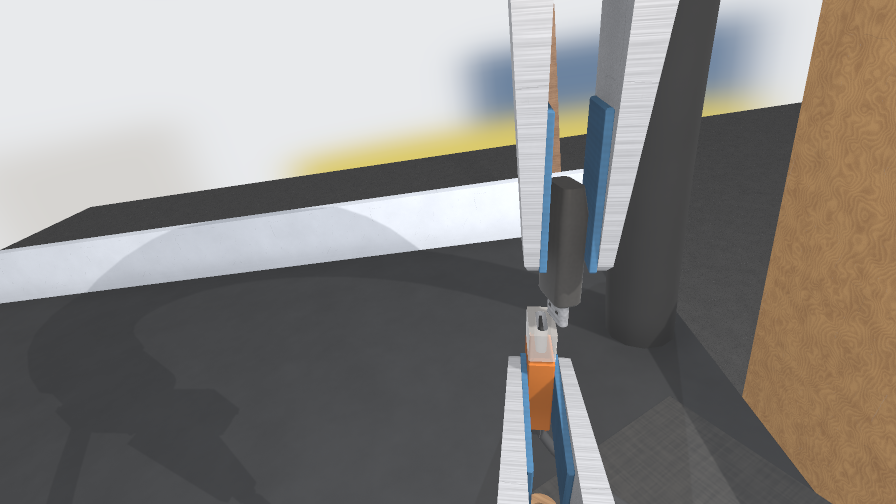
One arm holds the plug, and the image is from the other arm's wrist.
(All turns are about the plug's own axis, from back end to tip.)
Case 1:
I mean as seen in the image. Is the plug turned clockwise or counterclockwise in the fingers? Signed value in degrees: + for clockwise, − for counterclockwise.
-20
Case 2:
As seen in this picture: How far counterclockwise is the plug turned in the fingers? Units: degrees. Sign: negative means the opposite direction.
20
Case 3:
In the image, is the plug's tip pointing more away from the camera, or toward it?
away
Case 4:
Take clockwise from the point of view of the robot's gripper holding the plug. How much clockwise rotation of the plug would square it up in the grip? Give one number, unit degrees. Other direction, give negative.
20
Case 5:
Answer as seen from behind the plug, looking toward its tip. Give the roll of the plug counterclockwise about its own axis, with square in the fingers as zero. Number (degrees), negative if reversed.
20
